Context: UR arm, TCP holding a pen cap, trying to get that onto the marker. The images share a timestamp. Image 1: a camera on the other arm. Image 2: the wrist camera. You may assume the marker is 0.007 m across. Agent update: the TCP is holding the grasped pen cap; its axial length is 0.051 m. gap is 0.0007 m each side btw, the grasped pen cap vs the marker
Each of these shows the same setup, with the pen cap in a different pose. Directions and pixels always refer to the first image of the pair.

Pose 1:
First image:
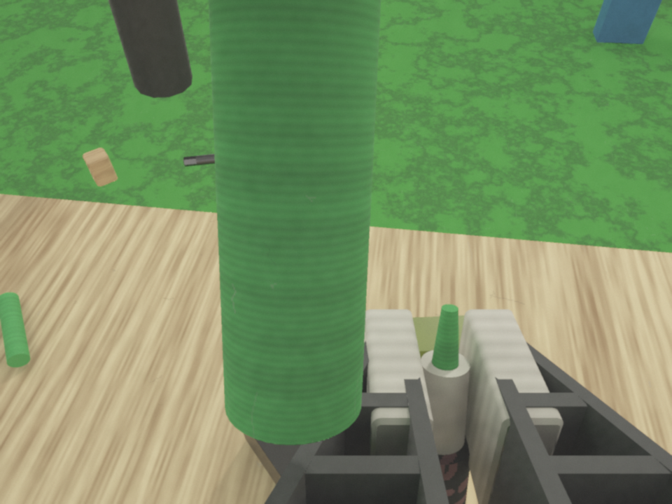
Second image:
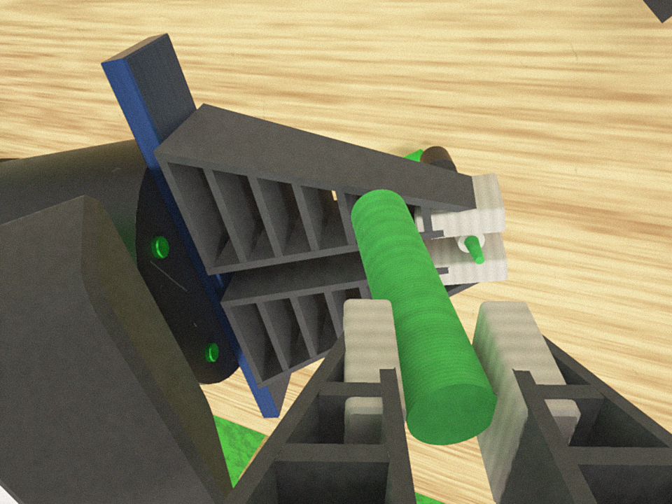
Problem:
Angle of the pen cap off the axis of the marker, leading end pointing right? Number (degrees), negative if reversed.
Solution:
-1

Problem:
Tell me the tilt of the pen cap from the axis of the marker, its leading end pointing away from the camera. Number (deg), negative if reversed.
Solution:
-5

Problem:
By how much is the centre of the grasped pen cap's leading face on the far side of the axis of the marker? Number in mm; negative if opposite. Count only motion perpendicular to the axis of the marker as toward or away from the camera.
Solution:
-22

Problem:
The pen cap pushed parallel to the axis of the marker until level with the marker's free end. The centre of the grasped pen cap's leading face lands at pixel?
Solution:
(294, 418)

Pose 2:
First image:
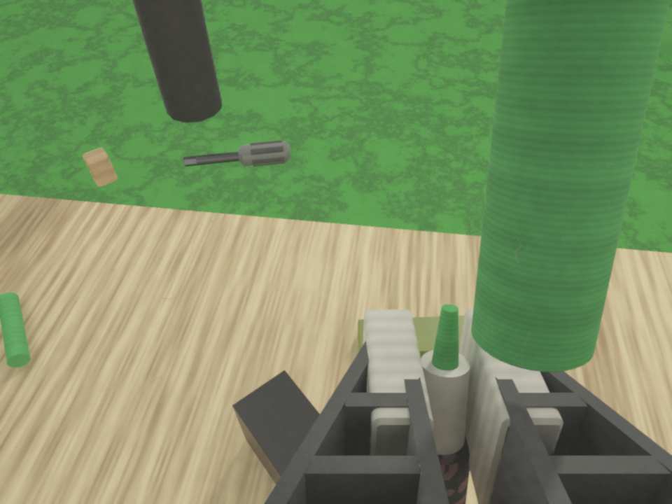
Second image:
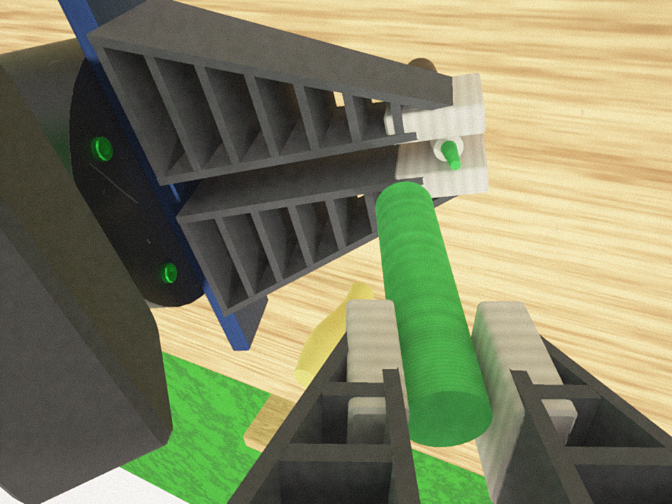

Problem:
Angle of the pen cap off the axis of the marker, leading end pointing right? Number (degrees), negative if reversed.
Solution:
0

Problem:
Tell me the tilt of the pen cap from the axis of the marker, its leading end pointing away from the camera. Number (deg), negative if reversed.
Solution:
0

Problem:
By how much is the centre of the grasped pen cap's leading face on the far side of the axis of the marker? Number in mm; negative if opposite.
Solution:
-9

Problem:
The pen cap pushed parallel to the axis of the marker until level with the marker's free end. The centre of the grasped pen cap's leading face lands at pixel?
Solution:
(526, 361)

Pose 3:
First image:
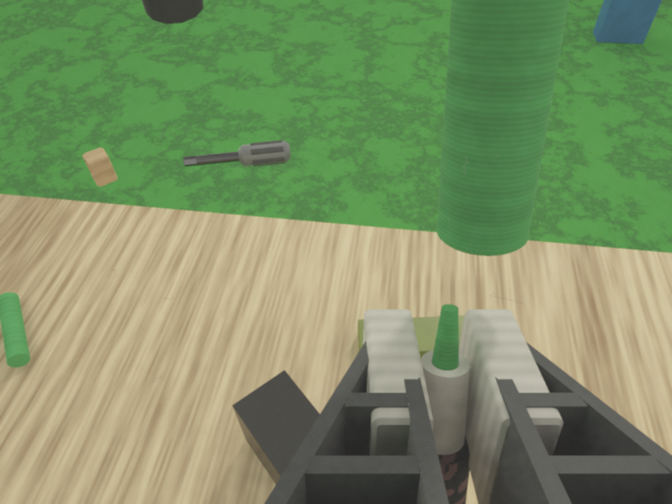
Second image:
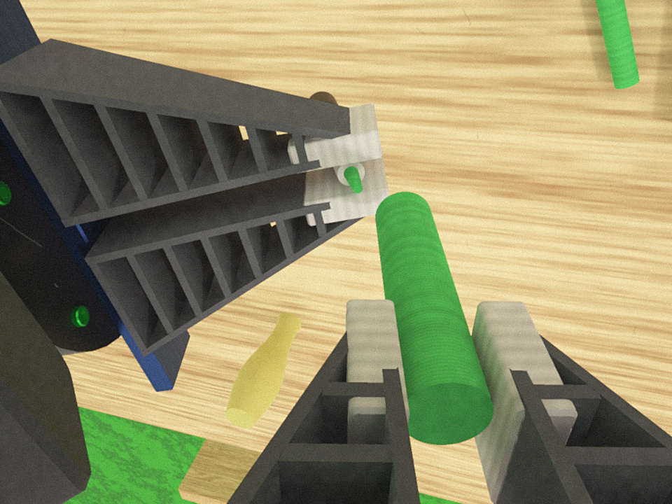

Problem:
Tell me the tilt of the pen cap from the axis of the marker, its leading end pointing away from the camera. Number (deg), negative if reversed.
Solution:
+9

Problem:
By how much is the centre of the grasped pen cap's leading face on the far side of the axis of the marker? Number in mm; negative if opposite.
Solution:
+8

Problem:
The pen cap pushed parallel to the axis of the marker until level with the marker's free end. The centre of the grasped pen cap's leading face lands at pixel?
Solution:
(476, 282)

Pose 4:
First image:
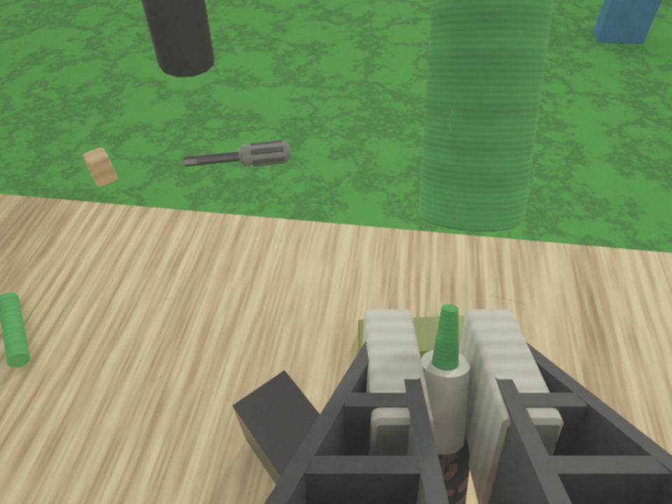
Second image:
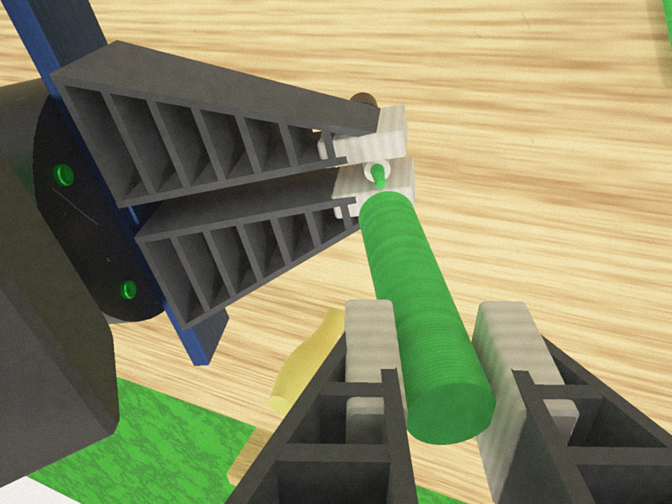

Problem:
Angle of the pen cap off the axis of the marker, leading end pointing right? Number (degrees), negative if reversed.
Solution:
0

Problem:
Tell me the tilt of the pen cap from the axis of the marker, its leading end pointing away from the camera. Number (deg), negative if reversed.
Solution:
-3

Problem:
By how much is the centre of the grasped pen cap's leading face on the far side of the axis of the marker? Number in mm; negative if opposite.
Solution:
0

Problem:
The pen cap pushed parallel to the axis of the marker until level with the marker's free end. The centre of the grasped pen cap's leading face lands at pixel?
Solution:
(461, 309)

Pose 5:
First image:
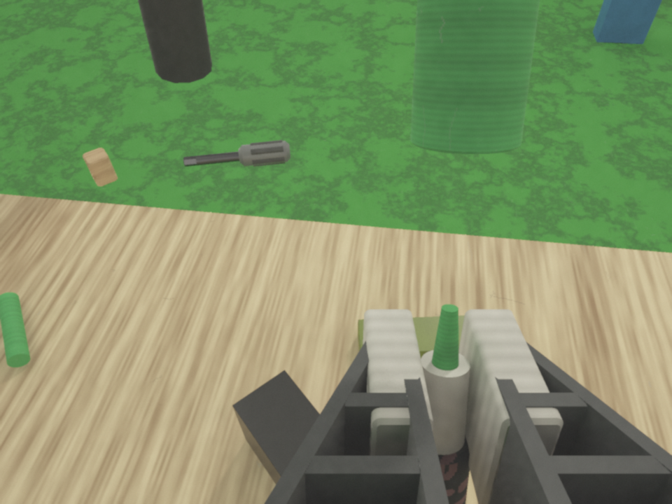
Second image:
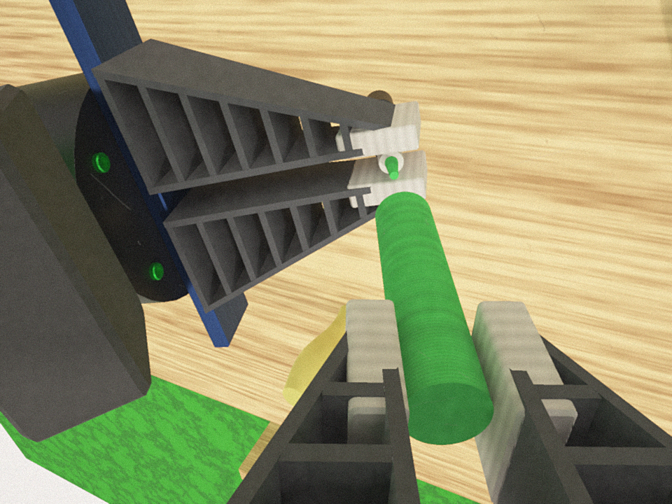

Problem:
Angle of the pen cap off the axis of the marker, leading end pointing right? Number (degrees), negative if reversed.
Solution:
0

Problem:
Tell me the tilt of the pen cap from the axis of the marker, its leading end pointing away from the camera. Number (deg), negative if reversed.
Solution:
0

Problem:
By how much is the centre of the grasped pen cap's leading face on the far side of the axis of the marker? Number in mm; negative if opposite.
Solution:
0

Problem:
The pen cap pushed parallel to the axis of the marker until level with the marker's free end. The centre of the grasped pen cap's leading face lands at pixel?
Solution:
(449, 307)
